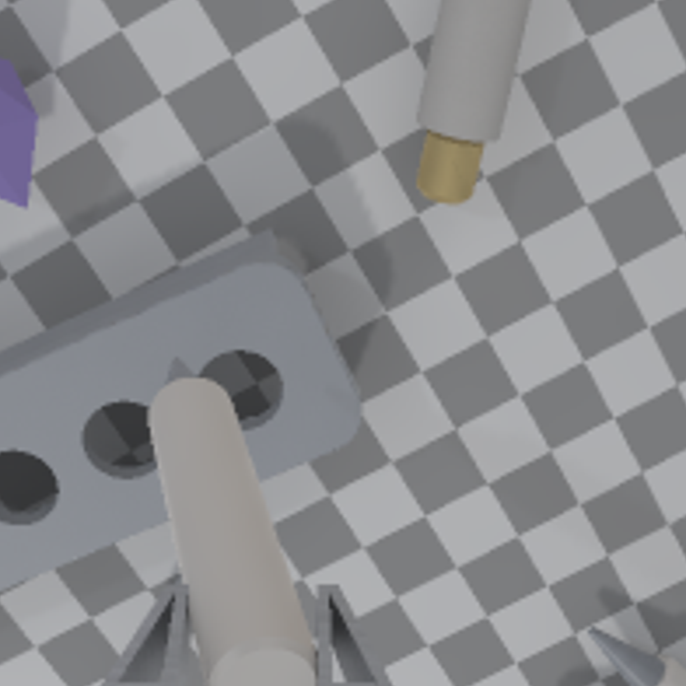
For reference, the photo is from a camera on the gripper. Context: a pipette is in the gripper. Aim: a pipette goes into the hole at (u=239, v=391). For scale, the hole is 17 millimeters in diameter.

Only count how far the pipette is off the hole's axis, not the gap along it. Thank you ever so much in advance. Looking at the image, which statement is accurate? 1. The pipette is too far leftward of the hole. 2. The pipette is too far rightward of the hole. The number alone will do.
1

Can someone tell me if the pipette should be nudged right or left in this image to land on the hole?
It should be nudged right.

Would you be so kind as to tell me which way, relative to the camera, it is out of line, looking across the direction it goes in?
Toward the camera

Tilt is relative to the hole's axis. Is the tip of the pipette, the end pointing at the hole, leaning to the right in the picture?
No

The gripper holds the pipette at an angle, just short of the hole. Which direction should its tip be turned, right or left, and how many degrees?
Right, 8 degrees
